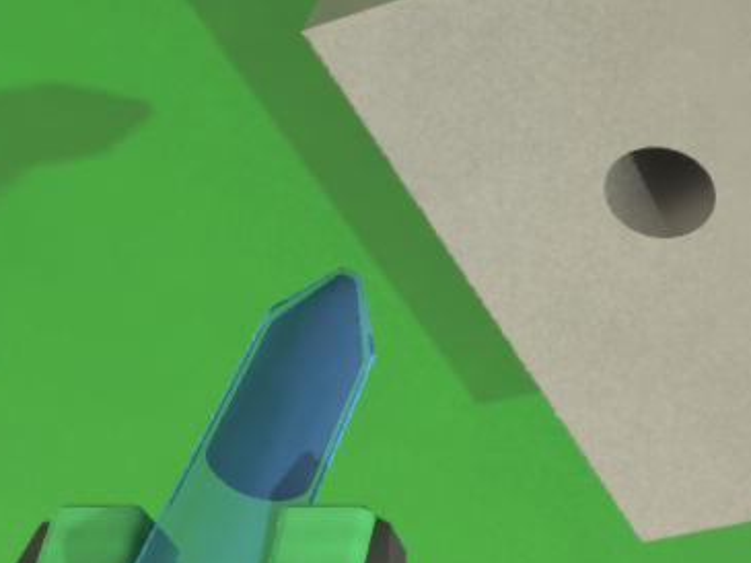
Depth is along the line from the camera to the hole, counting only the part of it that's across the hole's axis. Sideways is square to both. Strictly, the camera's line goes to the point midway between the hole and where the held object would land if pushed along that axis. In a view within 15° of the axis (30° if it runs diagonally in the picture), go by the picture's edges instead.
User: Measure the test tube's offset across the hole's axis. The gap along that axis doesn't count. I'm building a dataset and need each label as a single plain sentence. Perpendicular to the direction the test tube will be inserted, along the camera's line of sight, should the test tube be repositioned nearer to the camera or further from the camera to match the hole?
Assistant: It should be repositioned nearer to the camera.

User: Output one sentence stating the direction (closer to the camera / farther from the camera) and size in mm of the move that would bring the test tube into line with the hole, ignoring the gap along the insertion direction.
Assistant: Move it 14 mm closer to the camera.

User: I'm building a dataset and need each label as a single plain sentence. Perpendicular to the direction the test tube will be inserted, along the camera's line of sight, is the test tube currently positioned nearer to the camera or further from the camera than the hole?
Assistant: It is positioned further from the camera.

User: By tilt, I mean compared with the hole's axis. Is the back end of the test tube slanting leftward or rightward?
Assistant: It slants leftward.

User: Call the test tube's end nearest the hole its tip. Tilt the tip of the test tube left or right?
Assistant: Left

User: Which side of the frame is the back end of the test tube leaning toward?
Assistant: Left

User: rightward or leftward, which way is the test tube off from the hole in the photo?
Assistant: leftward

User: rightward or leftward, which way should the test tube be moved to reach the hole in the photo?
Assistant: rightward

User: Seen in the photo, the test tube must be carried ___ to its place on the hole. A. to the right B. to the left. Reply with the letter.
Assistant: A
